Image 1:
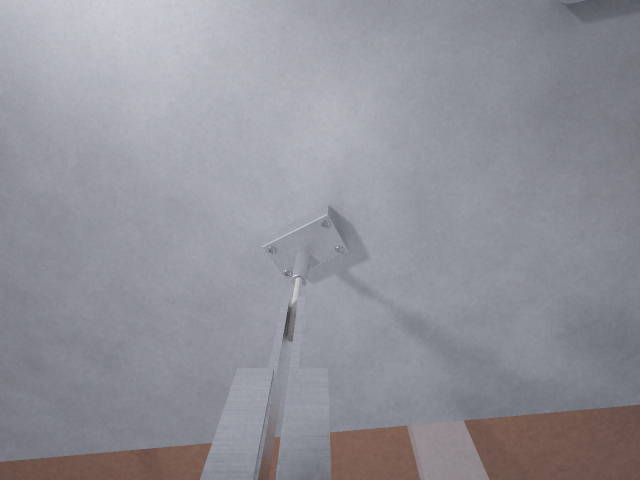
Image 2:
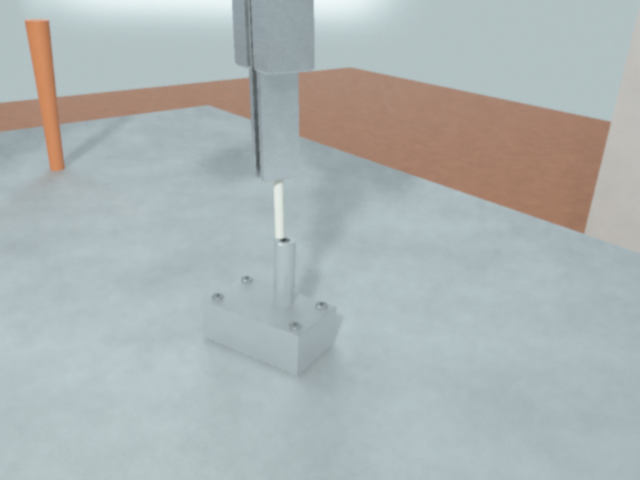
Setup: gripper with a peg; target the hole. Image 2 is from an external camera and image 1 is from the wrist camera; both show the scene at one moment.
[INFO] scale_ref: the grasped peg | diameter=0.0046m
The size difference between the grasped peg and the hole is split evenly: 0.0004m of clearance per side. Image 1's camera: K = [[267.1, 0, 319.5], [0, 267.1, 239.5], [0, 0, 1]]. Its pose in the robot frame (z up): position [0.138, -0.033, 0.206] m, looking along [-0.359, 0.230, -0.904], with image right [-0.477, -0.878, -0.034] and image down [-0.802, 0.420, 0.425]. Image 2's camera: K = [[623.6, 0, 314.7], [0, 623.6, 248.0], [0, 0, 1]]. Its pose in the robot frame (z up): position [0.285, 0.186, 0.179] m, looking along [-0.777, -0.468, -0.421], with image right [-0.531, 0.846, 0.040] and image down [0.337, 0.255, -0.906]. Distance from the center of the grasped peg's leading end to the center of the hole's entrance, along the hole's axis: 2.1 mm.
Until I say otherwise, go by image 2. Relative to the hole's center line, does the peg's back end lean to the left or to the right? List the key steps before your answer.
Tip at x=279, y=236
20 mm back along its center line: x=278, y=197
If it were straight, that would be at x=280, y=197
The difference has a component of 1.8 px to the left
At about 2.16 px/mm, that's 1.8 / 2.16 = 0.8 mm
Its back end leans asin(0.8 / 20) = 2° that way, so its tip points to the right
Answer: Left

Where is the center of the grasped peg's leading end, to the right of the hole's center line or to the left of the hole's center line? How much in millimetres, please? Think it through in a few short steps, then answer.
Tip at x=279, y=236, hole at x=284, y=240
Gap along the axis ≈ 2.1 mm
Pushed straight in, it lands at x=279, y=240
Its miss has a component of 5.1 px to the left
Scale that way ≈ 2.08 px/mm
Offset = 5.1 / 2.08 = 2.5 mm
Answer: 2.5 mm left
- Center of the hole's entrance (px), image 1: x=299, y=281
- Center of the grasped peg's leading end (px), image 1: x=298, y=280
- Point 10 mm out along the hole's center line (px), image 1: x=297, y=290
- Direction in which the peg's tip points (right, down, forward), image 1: [0.00, -0.40, 0.92]
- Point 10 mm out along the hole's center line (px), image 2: x=285, y=220
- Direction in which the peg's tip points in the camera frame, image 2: [0.00, 0.91, 0.41]
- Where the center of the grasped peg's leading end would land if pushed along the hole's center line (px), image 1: x=299, y=278
